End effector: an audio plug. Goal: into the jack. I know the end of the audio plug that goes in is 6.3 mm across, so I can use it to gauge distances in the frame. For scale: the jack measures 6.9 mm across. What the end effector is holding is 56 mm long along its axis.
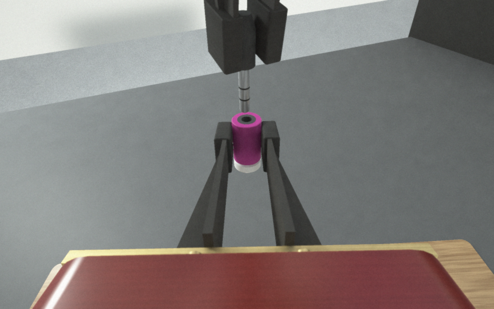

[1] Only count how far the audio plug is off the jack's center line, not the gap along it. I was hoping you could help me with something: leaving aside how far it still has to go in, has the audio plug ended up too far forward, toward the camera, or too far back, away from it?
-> forward
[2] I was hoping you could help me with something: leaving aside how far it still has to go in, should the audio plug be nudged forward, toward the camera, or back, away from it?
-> back
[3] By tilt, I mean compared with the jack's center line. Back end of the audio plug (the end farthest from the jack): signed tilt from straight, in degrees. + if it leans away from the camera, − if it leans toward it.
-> -7°
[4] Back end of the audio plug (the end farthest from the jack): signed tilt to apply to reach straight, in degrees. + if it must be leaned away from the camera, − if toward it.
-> 7°
